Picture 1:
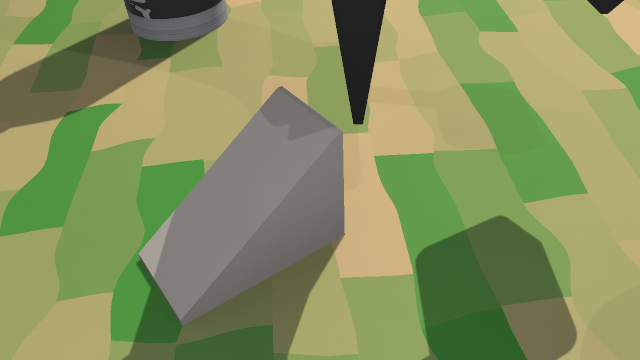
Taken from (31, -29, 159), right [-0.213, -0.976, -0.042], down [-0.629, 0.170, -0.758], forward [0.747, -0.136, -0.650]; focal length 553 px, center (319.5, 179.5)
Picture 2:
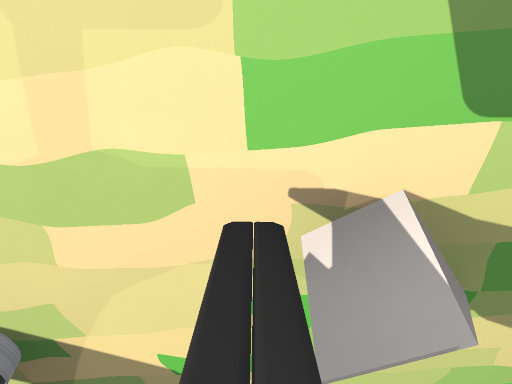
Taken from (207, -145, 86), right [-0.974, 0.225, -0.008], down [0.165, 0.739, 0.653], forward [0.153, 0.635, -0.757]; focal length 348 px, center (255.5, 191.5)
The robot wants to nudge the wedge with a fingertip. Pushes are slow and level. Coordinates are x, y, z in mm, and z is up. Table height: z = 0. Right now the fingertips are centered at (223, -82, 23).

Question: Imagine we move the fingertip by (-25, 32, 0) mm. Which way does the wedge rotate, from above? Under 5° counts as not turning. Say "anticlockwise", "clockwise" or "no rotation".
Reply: no rotation

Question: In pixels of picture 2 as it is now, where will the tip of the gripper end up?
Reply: (356, 284)

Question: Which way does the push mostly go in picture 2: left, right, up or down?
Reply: right

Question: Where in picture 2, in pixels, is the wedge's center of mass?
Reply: (390, 291)

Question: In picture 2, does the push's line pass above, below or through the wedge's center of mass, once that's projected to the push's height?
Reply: Through it
